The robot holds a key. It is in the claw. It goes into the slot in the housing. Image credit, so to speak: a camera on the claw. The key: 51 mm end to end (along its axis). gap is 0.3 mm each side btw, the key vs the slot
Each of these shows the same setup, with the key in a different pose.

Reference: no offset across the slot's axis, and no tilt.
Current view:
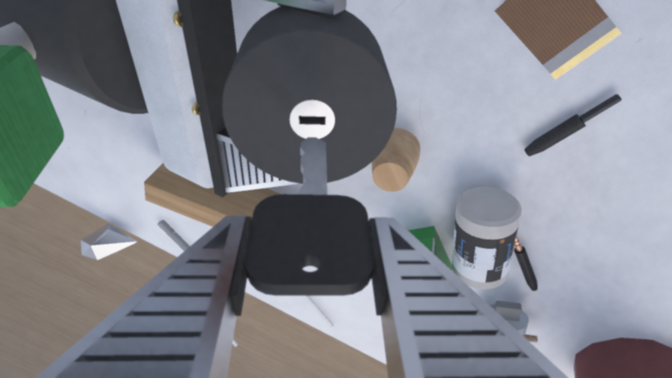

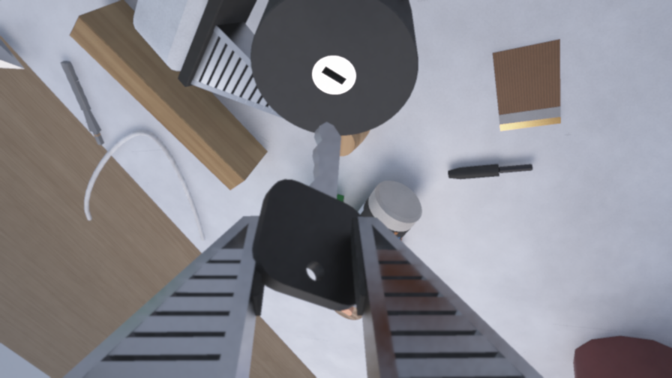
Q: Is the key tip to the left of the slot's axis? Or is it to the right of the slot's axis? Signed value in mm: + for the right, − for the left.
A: 0.0
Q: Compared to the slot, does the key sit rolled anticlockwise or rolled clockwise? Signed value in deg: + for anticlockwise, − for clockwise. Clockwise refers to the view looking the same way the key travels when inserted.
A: 0.0
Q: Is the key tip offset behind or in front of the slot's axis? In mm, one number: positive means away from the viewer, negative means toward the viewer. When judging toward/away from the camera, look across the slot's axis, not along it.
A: -0.2
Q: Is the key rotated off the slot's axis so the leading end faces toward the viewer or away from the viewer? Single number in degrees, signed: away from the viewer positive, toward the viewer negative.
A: -0.1
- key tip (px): (327, 126)

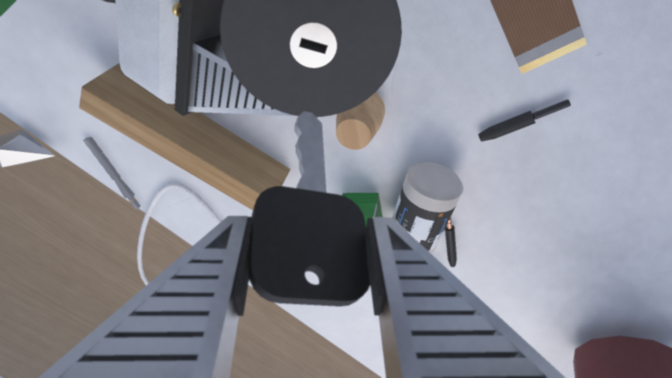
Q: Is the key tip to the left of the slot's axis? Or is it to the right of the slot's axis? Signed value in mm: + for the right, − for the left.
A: -2.0
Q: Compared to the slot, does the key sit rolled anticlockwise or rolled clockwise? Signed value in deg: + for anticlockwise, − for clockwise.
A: -1.7
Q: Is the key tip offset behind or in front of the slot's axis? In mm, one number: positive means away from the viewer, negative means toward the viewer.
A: +7.9
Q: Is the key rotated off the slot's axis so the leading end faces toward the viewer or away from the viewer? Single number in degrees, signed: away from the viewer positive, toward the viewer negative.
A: -10.6
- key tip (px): (306, 115)
